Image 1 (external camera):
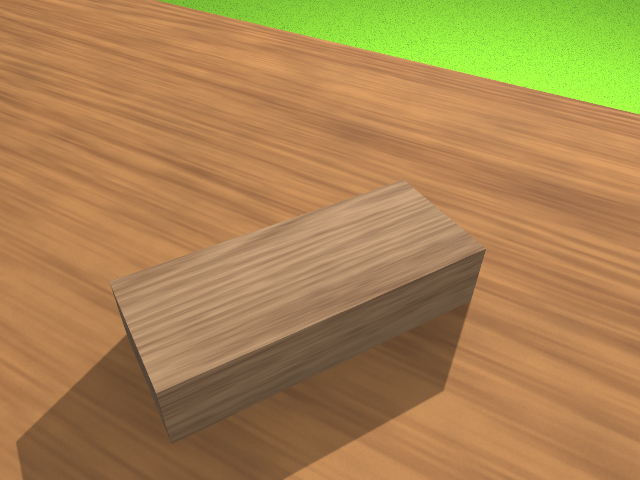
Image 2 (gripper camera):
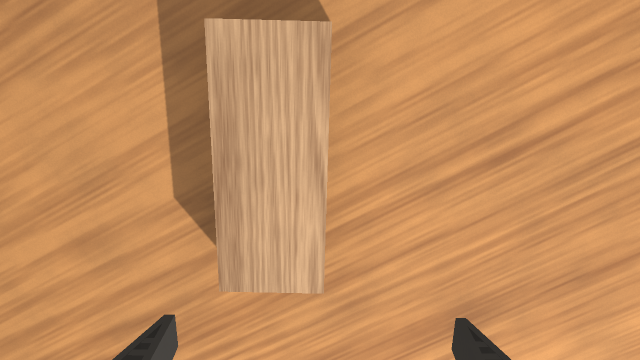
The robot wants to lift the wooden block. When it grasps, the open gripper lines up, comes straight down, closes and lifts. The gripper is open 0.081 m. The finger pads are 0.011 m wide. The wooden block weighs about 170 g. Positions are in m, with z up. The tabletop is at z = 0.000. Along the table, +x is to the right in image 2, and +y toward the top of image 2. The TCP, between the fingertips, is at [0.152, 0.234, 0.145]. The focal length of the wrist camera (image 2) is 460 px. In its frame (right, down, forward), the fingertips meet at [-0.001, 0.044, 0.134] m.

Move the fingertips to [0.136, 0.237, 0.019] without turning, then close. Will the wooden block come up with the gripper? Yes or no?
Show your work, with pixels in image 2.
Open fingertips: [214, 180] and [361, 182]
Their height above the table: 0.019 m
Way in: clear.
The fingers overlap it by 0.014 m from their tips.
Width at the pads: 0.059 m
Once gripped, the pads press on it head-on.
Weight: about 170 g
Center of mass: [273, 160], 0.011 m horizontally from the middle of where it's gripped
The pads can hold that.
Answer: Yes
